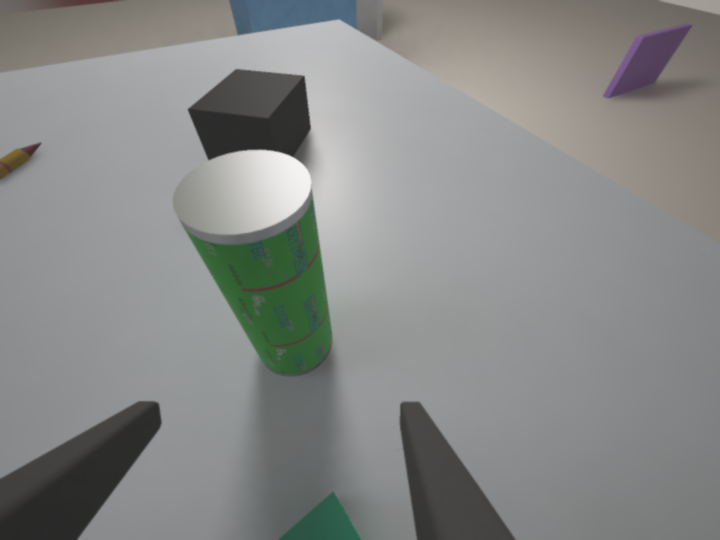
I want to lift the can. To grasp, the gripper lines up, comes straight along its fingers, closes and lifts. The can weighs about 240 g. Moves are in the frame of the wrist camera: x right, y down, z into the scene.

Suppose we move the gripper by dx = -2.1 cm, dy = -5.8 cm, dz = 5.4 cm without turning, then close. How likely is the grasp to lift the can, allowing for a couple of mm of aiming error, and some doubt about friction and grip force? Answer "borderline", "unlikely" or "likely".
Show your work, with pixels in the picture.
Open fingertips: (187, 243) and (343, 243)
Their height above the table: 10.0 cm
Way in: clear.
The fingers overlap it by 4.0 cm from their tips.
Width at the pads: 5.2 cm
Once gripped, the pads press on it head-on.
Weight: about 240 g
Center of mass: (277, 286)
The pads can hold that.
Answer: likely

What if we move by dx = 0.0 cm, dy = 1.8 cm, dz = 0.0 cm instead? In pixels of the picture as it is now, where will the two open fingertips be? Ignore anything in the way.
(160, 472) and (399, 472)

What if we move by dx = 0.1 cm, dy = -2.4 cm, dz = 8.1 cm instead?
(250, 307) and (383, 308)

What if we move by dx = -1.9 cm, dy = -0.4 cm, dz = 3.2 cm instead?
(161, 369) and (344, 369)

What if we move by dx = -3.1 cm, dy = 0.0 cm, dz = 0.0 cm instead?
(61, 413) and (300, 413)

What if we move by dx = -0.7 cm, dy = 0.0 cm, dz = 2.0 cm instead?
(174, 390) and (374, 390)

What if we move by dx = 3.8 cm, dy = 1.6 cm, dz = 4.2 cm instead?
(303, 408) and (472, 408)

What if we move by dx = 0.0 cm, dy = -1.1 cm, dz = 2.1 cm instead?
(195, 360) and (392, 361)
